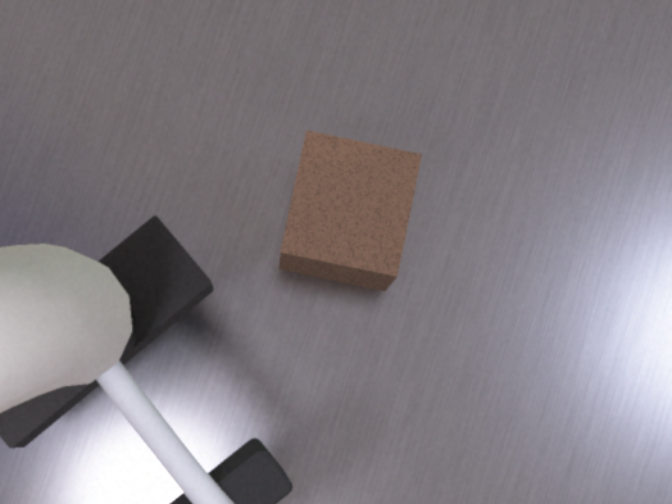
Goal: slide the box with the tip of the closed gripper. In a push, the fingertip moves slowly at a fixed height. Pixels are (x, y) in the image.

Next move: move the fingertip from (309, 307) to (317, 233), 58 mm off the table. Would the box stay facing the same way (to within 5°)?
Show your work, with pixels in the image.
In the image, it goes mostly up.
The center of mass is at (347, 214). Projected to the push's height, it's at (350, 206).
The push's line passes left of the center of mass.
Pushing up, left of the center of mass, turns it clockwise.
Answer: No
